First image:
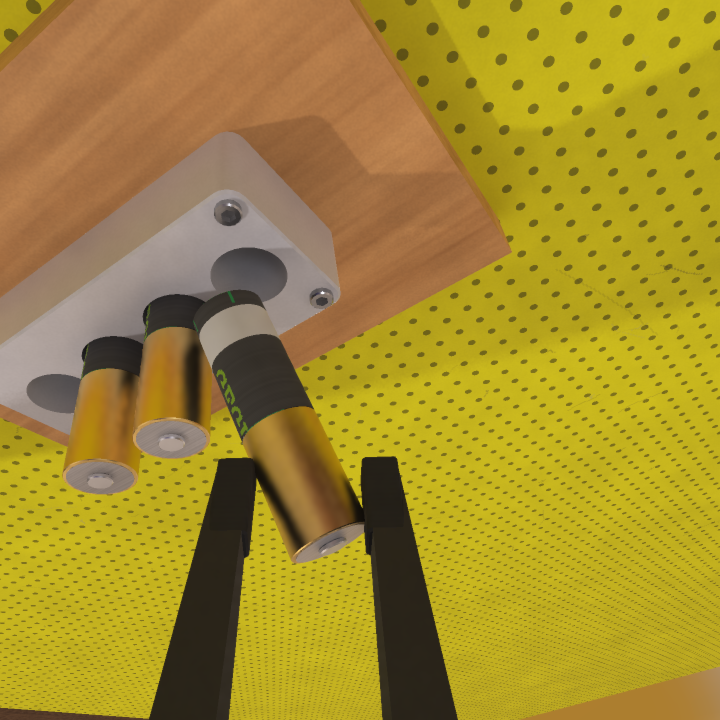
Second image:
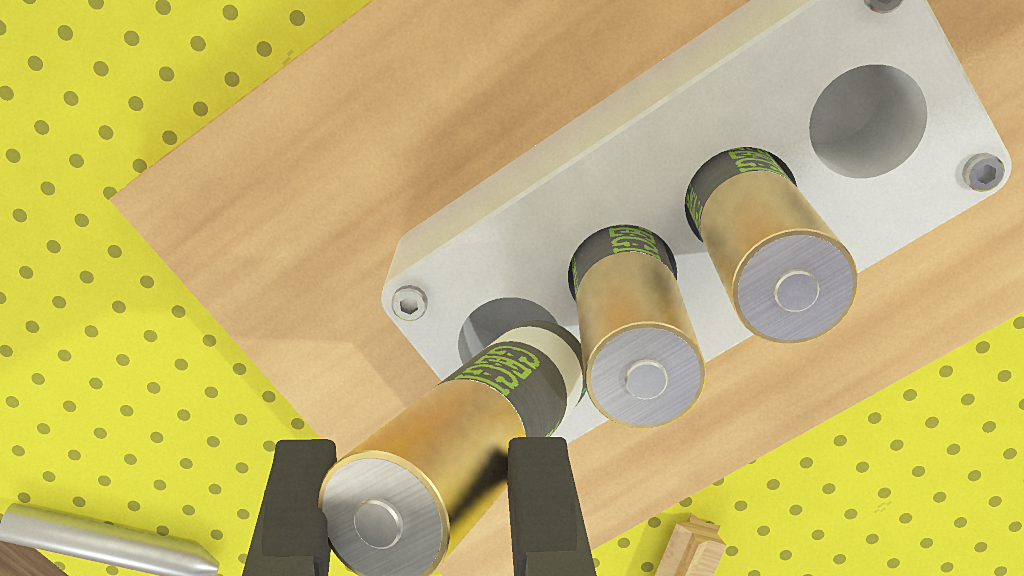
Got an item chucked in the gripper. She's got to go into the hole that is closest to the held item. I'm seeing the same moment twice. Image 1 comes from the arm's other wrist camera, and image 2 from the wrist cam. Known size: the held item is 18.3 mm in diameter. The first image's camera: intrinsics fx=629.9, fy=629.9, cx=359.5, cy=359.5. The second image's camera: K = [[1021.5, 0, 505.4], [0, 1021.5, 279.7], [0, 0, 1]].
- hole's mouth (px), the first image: [249, 276]
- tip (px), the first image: [227, 312]
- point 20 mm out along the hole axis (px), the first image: [250, 331]
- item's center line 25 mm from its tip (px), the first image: [263, 391]
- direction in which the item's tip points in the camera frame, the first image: [-0.43, -0.79, 0.44]
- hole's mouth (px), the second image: [510, 345]
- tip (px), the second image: [542, 367]
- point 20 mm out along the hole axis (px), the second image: [509, 396]
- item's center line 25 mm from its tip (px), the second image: [493, 413]
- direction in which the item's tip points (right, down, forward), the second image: [0.34, -0.21, 0.92]
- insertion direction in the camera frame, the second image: [0.02, -0.38, 0.92]
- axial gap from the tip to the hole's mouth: 11.6 mm
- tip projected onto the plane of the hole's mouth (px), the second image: [541, 340]
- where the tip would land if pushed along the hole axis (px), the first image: [227, 281]
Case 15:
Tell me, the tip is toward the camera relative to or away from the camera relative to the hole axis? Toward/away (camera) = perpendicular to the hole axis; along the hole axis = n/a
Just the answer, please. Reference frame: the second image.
toward
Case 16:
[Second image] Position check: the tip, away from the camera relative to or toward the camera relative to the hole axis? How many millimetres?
1.2 mm toward
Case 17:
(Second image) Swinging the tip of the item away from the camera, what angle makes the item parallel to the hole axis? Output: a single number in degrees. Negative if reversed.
-10
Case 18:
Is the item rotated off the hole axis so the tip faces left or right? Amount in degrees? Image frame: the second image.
19 deg right
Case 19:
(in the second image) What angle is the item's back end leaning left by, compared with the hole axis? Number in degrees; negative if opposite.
19
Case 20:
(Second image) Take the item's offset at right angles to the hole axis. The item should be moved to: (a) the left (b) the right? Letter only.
a
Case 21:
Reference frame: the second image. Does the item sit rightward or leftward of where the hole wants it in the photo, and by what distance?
Rightward, 5.8 mm
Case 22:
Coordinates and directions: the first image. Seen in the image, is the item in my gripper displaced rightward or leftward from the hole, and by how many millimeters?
Leftward, 5.7 mm
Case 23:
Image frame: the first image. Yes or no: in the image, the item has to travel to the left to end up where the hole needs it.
No
